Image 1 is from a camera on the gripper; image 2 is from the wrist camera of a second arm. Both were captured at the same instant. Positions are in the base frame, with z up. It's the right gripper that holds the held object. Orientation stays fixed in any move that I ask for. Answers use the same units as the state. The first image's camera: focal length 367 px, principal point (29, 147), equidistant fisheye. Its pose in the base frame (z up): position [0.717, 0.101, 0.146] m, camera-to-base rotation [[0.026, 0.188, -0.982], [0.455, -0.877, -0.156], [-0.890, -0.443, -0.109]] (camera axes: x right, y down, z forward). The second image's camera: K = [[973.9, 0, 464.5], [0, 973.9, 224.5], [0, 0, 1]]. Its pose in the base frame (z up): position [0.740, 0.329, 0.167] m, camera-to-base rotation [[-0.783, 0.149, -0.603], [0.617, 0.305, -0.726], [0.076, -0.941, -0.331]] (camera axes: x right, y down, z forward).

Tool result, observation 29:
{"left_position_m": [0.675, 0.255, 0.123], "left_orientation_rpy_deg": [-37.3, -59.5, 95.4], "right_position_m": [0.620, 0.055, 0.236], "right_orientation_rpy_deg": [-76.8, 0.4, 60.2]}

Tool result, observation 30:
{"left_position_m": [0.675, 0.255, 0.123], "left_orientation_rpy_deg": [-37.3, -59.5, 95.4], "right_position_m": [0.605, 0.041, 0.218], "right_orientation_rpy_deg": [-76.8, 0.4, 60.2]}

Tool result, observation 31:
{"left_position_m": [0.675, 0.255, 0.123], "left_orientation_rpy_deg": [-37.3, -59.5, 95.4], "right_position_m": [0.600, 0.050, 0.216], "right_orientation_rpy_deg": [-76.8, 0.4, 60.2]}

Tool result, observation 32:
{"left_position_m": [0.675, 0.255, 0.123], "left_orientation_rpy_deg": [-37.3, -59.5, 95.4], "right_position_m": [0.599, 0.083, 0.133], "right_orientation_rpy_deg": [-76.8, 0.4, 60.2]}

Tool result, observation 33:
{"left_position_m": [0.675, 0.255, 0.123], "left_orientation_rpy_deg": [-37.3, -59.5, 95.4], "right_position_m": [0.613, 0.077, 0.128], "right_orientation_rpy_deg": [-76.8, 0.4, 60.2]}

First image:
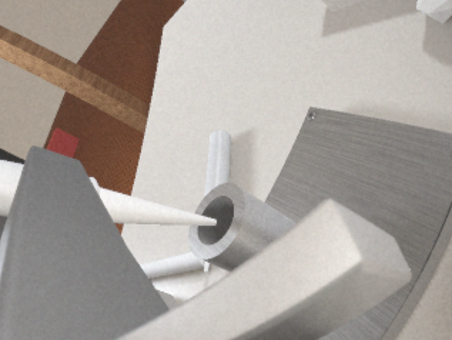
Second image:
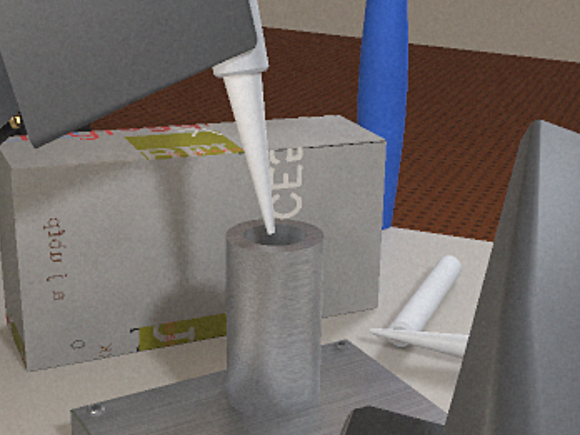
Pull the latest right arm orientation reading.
[-76.8, 0.4, 60.2]

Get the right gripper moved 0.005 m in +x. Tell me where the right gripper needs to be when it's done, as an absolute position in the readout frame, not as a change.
[0.618, 0.077, 0.128]

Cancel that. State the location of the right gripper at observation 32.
[0.599, 0.083, 0.133]
